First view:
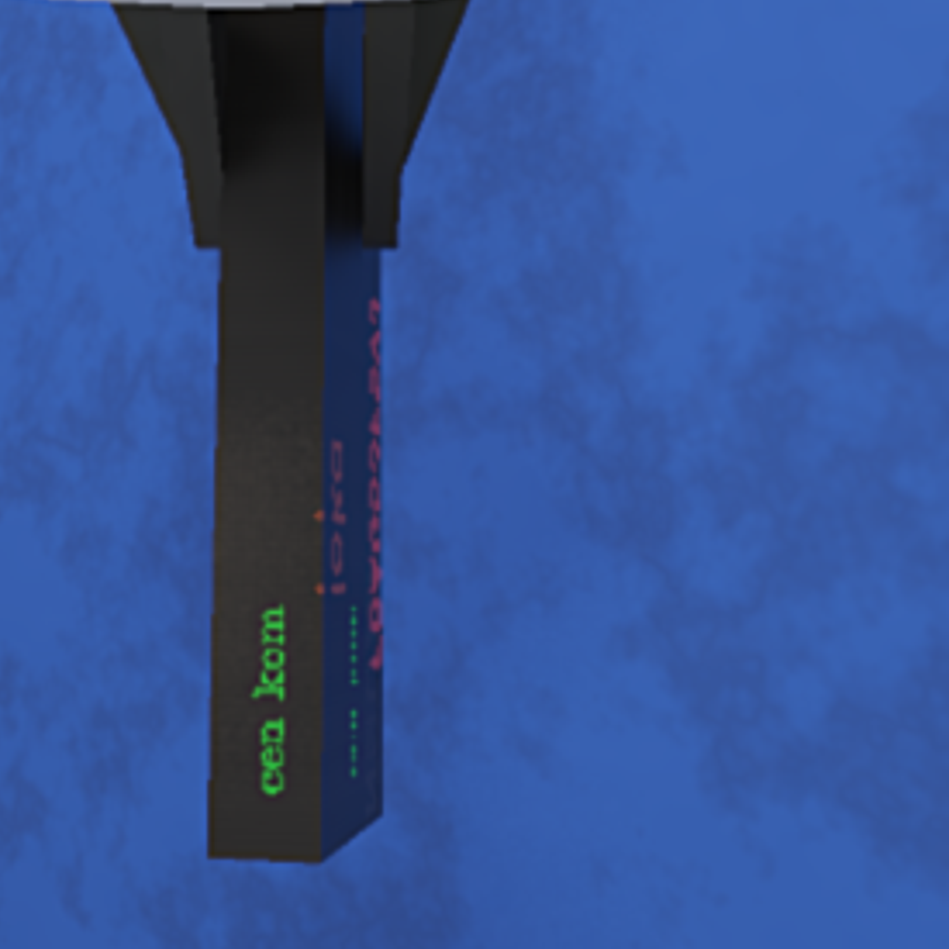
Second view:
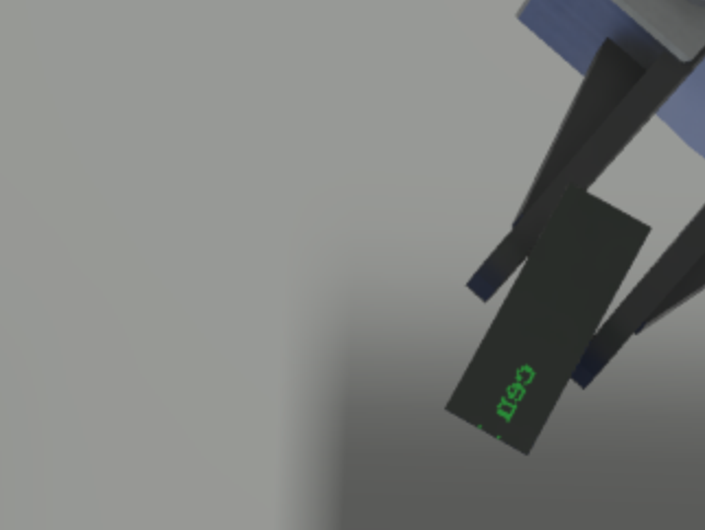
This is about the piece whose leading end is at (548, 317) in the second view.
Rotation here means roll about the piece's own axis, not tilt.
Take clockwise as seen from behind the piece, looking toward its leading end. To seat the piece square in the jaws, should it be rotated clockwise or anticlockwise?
Anticlockwise

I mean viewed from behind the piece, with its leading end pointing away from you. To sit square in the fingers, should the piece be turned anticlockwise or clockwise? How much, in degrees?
Anticlockwise, 12°
